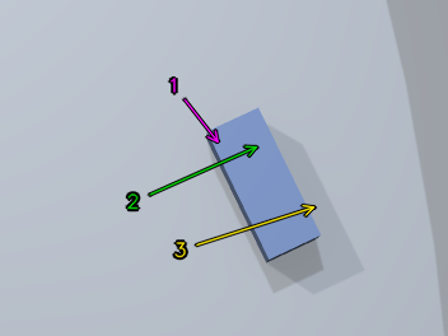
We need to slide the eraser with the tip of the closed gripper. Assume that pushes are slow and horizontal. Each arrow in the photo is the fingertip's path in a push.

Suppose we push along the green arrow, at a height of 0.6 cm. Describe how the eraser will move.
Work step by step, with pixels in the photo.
The push goes from (149, 194) to (256, 147).
In the photo, it goes mostly right.
The center of mass is at (262, 186).
The push's line passes above the center of mass.
Pushing right, above the center of mass, turns it clockwise.
Answer: It slides, and turns clockwise by about 40° (seen from above).
